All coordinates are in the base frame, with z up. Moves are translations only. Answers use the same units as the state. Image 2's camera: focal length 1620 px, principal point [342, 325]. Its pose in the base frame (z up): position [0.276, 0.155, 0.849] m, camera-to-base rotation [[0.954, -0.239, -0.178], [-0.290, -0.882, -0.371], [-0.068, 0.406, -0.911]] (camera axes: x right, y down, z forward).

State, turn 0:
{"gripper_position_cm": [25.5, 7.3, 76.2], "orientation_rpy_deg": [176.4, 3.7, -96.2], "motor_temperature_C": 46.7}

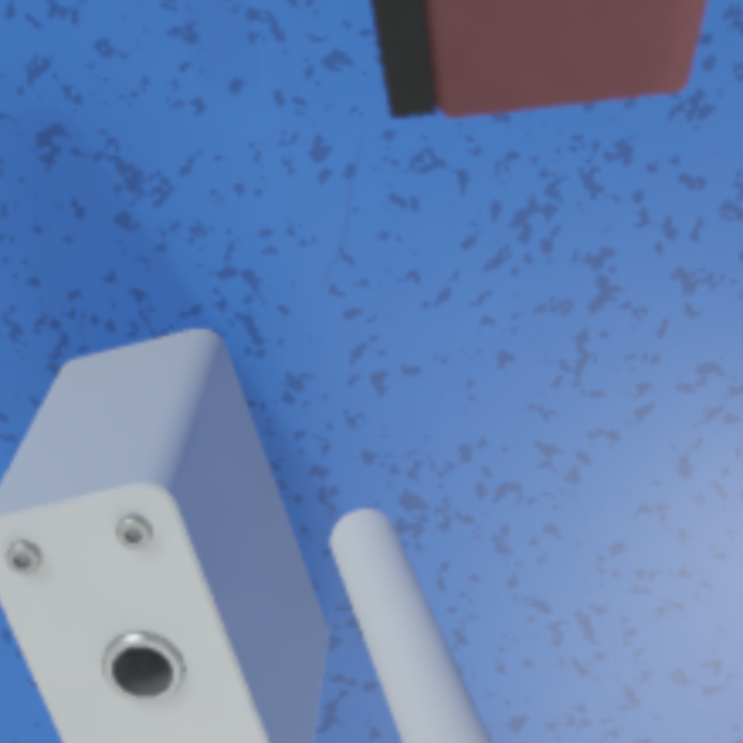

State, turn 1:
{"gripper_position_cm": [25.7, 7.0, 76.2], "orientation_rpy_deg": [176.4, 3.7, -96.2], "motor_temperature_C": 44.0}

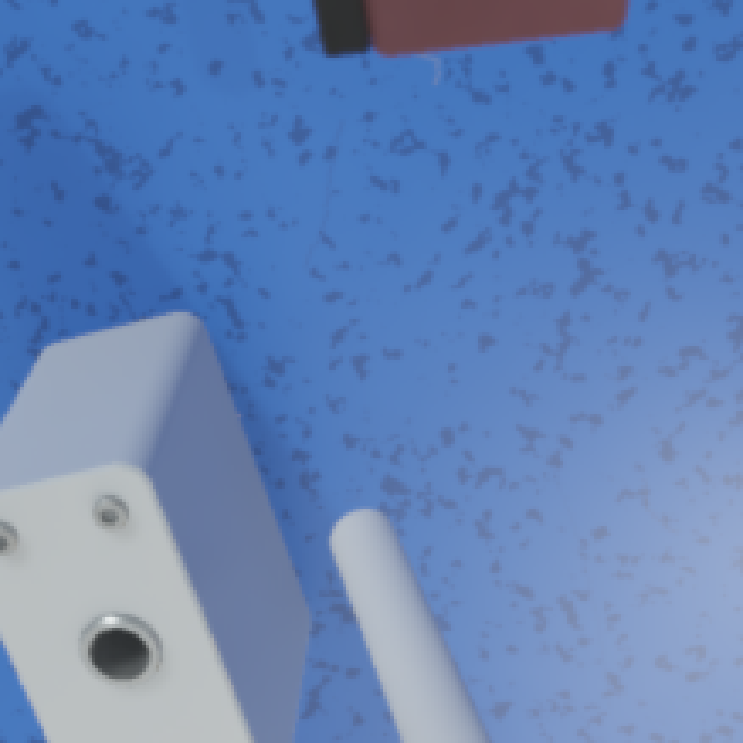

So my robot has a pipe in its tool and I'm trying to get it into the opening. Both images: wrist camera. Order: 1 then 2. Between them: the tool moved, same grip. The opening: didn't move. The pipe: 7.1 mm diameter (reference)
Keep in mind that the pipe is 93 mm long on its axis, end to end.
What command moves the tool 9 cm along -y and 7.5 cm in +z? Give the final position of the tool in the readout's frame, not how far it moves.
[25.7, -2.0, 83.7]
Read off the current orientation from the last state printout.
[176.4, 3.7, -96.2]
